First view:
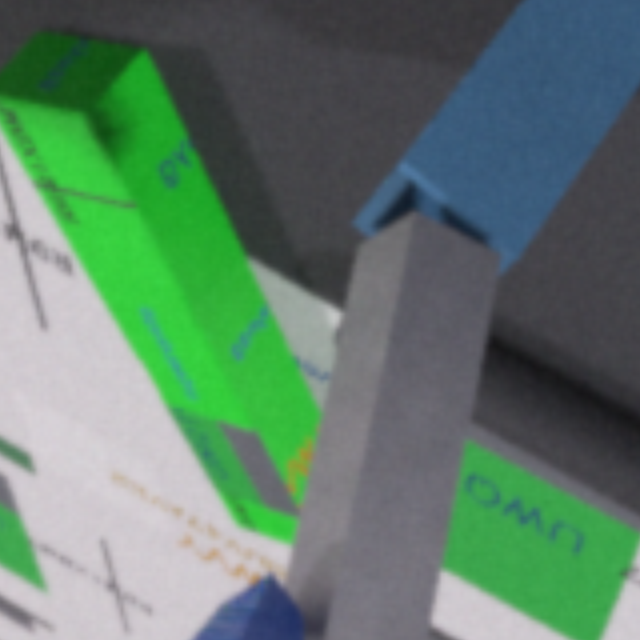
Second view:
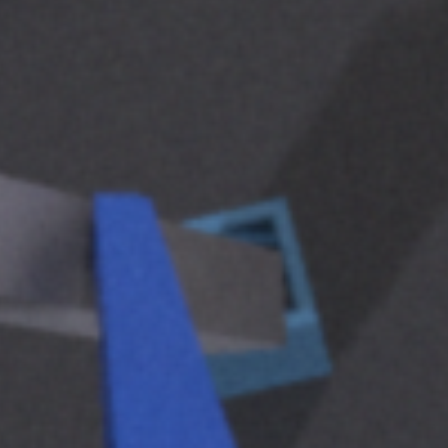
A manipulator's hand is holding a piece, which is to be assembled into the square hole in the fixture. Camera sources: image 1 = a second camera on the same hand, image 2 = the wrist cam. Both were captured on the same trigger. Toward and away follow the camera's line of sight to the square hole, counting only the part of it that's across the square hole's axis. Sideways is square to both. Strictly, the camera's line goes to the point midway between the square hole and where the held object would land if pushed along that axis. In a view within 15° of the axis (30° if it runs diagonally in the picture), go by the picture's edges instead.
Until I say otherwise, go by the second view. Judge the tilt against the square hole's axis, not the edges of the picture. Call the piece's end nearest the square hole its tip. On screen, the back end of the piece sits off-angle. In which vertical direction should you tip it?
Up
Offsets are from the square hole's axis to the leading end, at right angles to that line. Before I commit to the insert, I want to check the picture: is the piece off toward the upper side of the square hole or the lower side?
It's off toward the lower side in the picture.
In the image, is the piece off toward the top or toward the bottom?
Bottom
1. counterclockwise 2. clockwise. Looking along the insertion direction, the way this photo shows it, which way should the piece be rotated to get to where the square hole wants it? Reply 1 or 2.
1
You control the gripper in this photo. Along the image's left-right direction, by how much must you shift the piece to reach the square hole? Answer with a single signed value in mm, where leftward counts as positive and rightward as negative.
+1 mm
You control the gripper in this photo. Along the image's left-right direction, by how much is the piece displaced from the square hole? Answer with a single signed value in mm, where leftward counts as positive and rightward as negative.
-1 mm
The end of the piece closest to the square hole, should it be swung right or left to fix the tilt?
It should be swung left.
